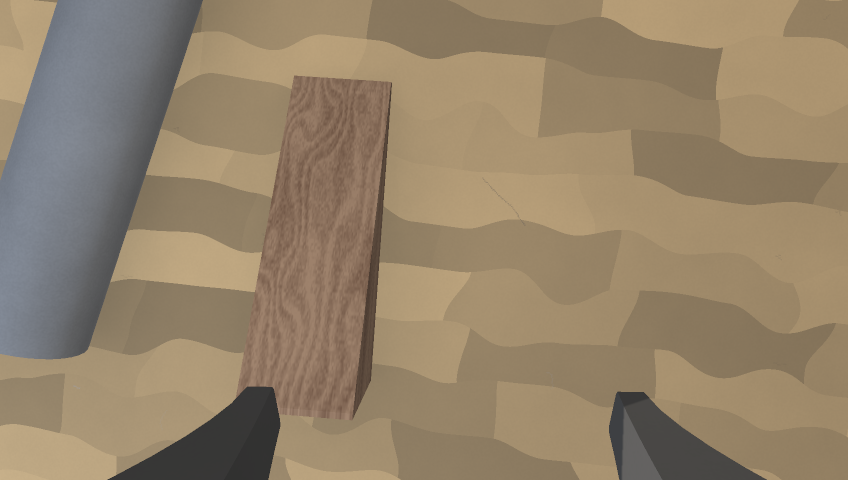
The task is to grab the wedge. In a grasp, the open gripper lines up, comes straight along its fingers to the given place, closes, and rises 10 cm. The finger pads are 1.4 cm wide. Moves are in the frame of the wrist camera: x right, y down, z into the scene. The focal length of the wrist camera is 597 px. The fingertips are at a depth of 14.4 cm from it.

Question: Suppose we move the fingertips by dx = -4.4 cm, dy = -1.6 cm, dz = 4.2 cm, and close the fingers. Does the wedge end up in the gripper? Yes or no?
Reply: Yes

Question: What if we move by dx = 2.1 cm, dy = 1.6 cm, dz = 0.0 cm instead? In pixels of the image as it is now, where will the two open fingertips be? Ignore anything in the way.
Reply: (362, 469) and (699, 476)
